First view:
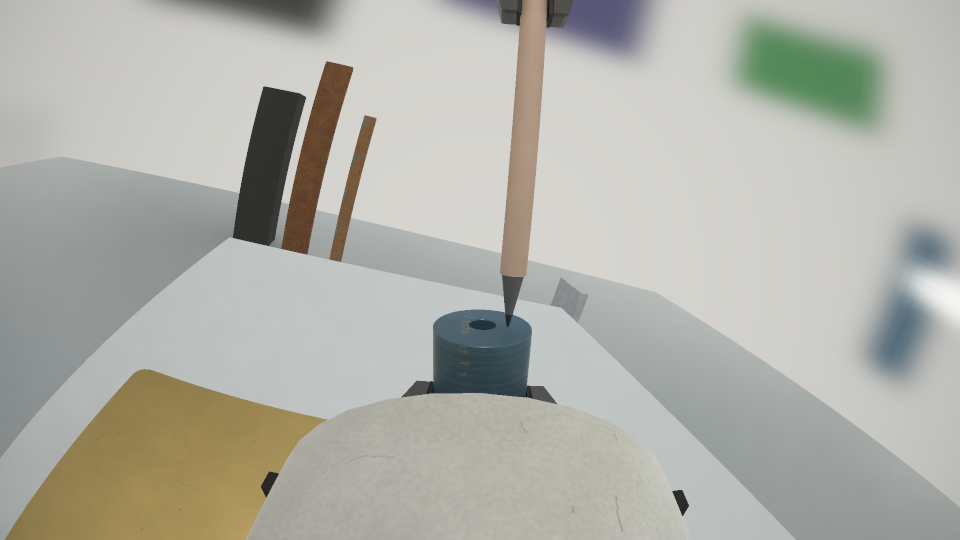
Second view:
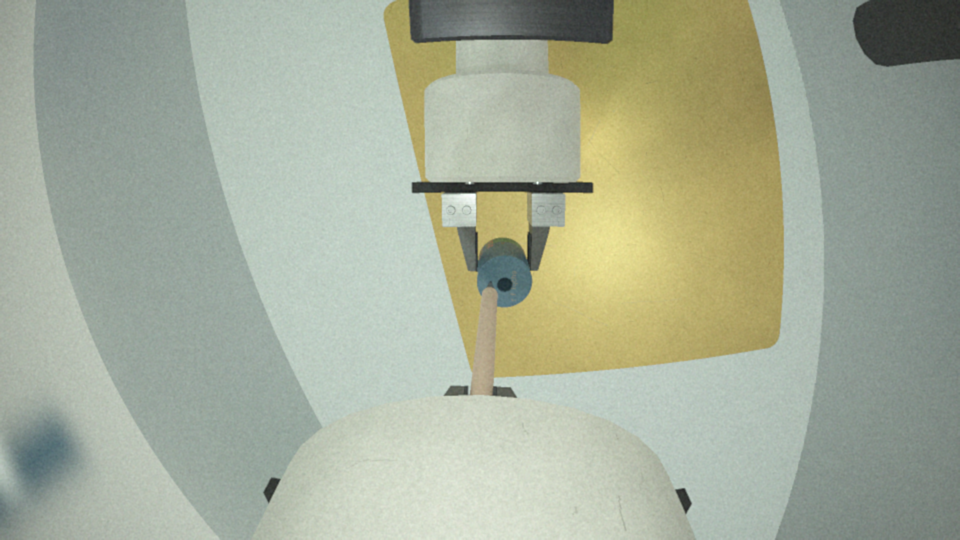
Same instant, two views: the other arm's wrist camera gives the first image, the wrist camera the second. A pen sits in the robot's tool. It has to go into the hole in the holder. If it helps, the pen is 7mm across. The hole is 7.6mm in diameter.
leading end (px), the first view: x=507, y=326
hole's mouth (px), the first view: x=482, y=324
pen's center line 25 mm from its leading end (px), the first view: x=516, y=235
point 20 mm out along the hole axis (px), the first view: x=485, y=253
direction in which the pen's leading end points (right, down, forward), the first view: [-0.08, 0.98, 0.21]
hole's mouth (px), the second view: x=504, y=284
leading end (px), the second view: x=490, y=281
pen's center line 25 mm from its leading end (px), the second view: x=488, y=304
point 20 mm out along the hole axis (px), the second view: x=506, y=301
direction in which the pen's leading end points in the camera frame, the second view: [0.06, -0.37, 0.93]
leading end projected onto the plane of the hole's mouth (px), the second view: x=490, y=281
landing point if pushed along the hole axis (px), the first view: x=507, y=328
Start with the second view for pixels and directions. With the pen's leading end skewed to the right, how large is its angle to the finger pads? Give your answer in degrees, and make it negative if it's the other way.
2.2
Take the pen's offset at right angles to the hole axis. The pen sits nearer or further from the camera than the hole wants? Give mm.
Nearer, 2.5 mm.
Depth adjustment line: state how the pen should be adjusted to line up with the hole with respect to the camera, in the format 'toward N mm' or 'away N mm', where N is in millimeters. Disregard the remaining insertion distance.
away 2.5 mm
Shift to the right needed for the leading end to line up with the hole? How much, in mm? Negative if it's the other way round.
6.7
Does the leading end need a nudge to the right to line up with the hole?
yes
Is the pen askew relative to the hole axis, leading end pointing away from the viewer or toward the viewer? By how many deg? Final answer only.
2.1° toward
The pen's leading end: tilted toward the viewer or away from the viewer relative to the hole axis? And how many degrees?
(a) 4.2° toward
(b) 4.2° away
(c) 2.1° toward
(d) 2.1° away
c
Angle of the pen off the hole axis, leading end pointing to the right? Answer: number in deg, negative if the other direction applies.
2.4
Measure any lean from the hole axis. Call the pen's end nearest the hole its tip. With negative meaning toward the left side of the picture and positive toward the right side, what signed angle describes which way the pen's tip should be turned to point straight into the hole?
-2.4°
